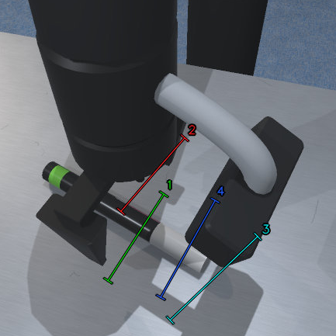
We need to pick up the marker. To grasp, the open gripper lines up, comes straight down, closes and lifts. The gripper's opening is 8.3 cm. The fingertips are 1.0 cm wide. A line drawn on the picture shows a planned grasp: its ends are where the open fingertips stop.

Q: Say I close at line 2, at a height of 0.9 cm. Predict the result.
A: A finger hits the marker on the way in.
